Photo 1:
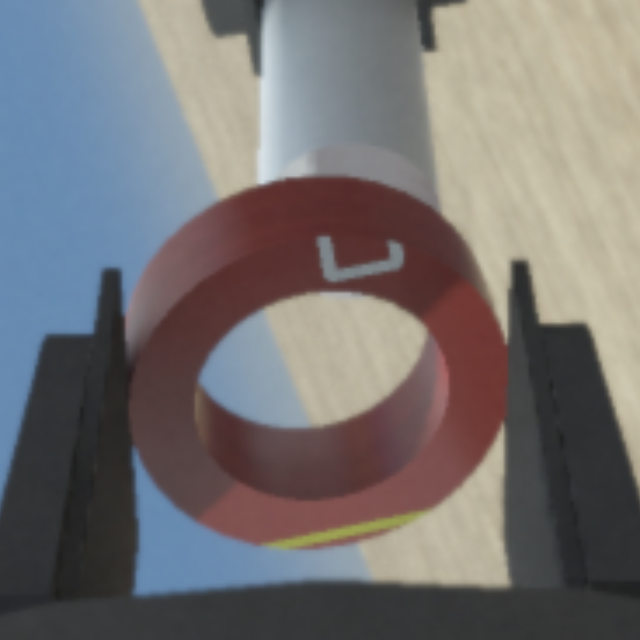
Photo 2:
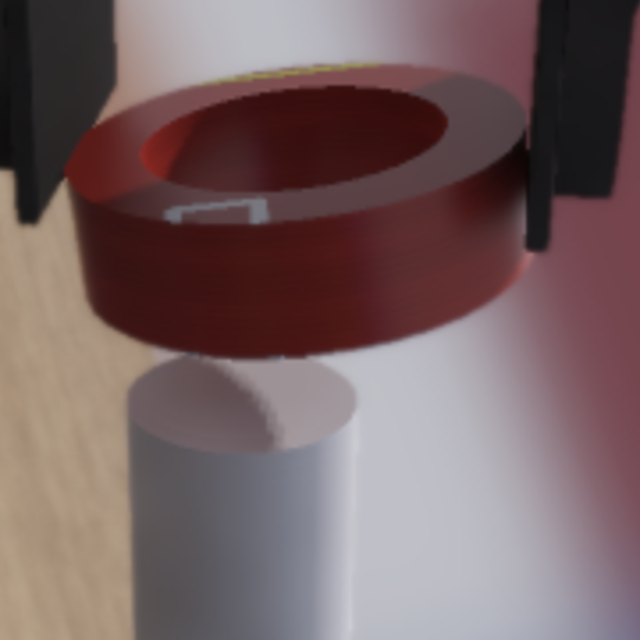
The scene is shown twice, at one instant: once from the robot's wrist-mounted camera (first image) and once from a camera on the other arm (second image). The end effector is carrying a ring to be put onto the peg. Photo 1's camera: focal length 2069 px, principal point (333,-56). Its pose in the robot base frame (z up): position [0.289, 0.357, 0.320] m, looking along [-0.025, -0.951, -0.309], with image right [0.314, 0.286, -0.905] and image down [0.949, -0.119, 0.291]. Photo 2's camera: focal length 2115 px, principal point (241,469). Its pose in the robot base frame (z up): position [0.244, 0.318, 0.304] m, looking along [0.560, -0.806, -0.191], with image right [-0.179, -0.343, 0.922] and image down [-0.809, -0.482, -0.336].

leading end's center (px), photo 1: (307,329)
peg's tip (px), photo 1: (350,222)
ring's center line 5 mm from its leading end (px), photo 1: (319,383)
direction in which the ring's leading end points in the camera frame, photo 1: [-0.14, -0.43, 0.89]
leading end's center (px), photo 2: (307,265)
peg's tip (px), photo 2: (241,398)
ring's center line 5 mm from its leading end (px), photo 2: (296,164)
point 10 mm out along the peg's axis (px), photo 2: (241,196)
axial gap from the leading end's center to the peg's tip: 5.2 mm
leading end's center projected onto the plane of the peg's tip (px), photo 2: (306,366)
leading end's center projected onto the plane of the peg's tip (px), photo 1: (307,276)
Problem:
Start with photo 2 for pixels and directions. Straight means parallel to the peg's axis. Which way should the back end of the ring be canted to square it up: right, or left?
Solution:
It should be canted right.
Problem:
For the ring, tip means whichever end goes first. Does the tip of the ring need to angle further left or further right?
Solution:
Further left
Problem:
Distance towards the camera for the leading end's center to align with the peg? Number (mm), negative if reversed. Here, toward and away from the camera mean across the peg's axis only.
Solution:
3.4
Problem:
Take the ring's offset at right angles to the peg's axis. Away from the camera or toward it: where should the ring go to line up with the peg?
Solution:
Toward it
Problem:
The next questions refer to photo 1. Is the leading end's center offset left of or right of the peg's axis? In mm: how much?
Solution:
left, 2.6 mm
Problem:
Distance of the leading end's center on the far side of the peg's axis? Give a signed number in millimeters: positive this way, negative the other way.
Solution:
3.7
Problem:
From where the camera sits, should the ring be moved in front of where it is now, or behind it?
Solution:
in front
